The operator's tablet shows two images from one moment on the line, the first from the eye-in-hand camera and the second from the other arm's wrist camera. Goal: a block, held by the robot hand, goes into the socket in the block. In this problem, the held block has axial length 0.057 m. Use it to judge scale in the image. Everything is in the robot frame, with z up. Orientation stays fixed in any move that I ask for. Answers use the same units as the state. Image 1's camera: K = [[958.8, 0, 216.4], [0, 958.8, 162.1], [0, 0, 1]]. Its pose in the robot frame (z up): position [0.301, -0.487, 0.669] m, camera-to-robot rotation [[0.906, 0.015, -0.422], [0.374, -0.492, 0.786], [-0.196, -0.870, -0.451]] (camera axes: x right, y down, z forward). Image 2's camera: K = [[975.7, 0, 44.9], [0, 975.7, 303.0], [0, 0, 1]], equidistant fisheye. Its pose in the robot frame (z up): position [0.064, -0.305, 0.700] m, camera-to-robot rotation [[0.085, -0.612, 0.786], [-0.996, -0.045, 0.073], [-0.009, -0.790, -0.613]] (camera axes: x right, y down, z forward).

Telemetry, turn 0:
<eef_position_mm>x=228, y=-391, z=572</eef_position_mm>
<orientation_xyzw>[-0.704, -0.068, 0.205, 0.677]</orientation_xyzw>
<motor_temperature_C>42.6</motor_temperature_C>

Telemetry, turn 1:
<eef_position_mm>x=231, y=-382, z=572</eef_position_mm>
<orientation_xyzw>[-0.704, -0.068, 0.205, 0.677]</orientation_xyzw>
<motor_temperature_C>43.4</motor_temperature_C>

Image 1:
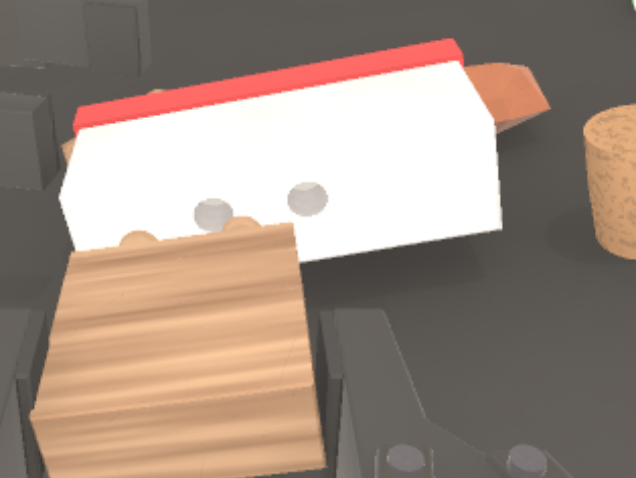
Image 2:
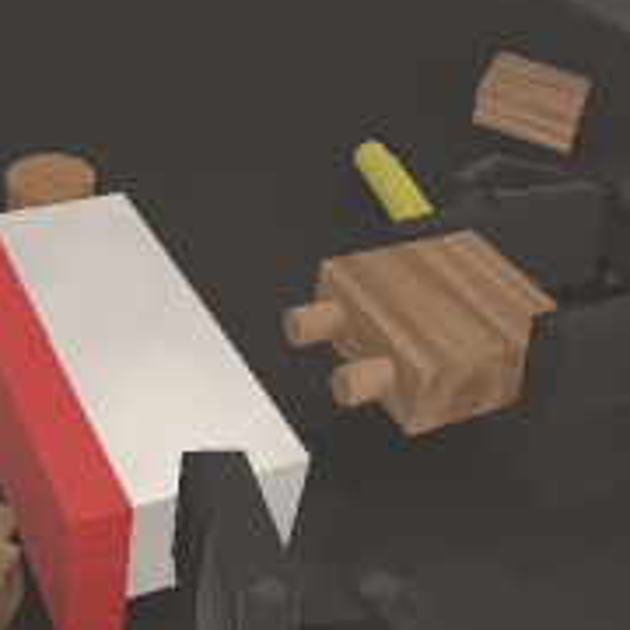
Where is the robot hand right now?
x=231, y=-382, z=572
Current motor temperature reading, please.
43.4 C
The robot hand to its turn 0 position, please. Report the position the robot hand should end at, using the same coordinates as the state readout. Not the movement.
x=228, y=-391, z=572
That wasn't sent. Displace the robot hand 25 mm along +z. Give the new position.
x=231, y=-382, z=597
